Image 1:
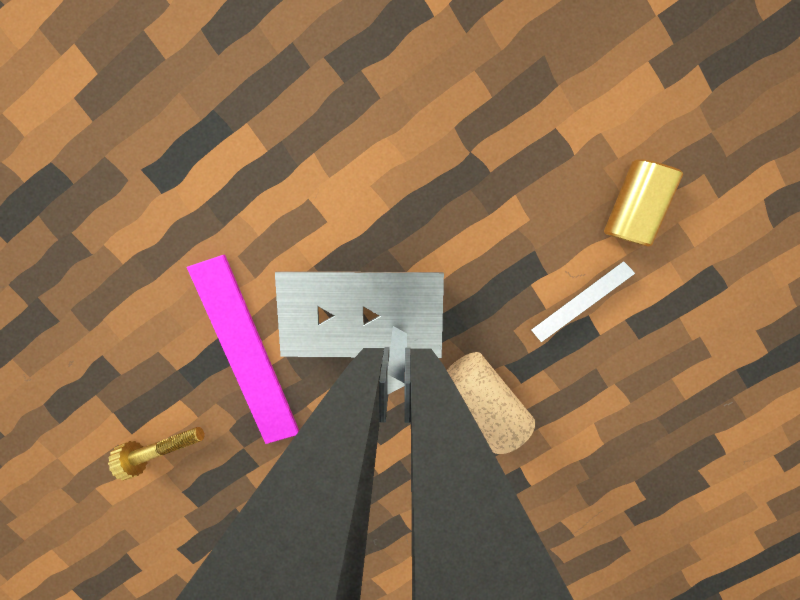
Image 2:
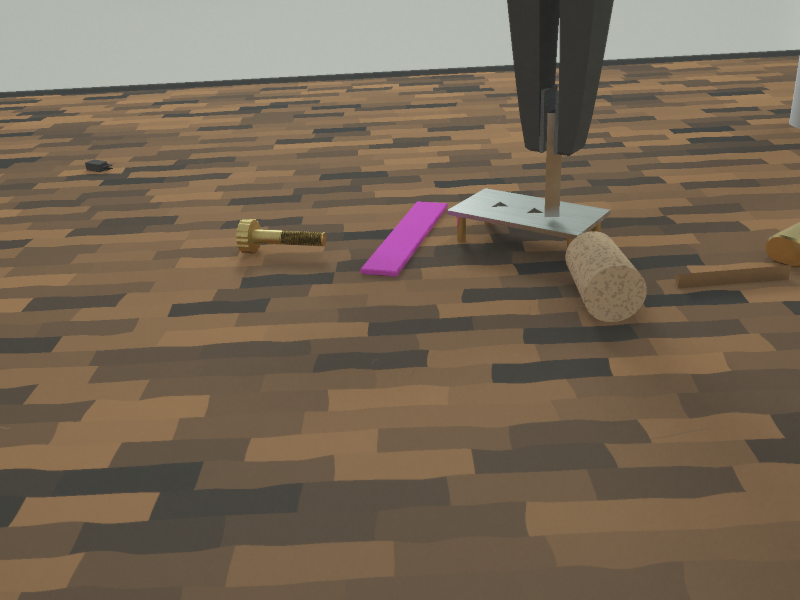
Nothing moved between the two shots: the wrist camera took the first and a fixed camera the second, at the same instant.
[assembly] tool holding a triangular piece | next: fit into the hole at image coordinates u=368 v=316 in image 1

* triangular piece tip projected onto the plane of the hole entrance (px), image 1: (397, 332)
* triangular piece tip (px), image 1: (397, 333)
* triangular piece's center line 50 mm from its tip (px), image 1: (394, 378)
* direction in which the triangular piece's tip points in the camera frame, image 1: [0.02, -0.24, 0.97]
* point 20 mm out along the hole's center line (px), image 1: (364, 329)
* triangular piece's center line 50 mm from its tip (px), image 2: (554, 120)
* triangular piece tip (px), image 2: (551, 215)
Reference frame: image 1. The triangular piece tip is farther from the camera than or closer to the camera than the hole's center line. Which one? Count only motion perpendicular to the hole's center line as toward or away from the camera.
farther
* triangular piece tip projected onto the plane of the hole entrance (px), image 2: (551, 220)
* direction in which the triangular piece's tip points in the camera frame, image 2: [0.05, 0.89, 0.45]
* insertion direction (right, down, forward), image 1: [0.02, -0.24, 0.97]
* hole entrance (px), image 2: (534, 211)
